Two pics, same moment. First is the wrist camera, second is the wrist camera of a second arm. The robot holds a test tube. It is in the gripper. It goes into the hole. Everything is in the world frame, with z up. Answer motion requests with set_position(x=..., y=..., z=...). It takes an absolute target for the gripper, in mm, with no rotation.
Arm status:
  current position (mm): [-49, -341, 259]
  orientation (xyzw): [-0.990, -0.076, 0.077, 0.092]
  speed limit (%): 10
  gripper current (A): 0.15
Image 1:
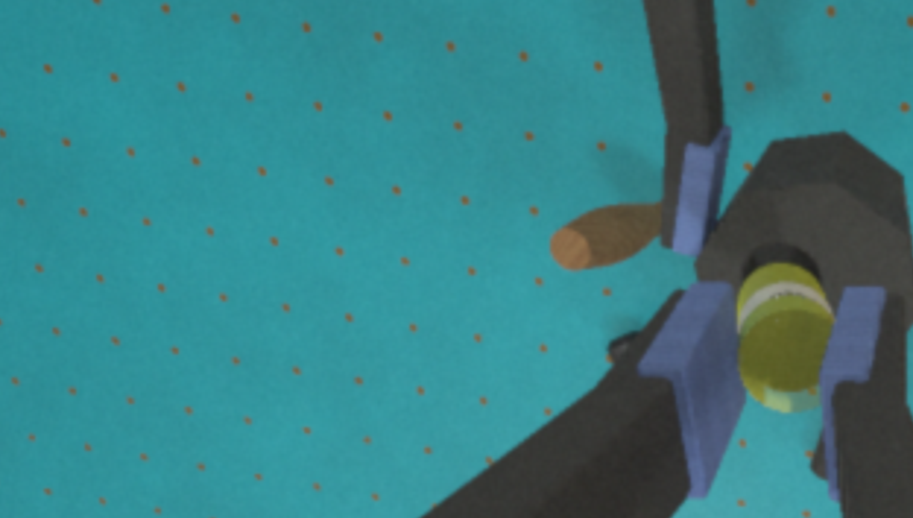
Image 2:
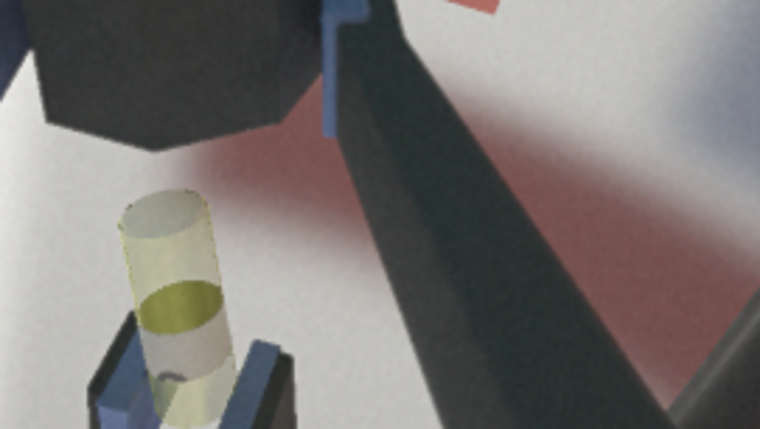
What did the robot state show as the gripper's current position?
[-49, -341, 259]
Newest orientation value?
[-0.990, -0.076, 0.077, 0.092]
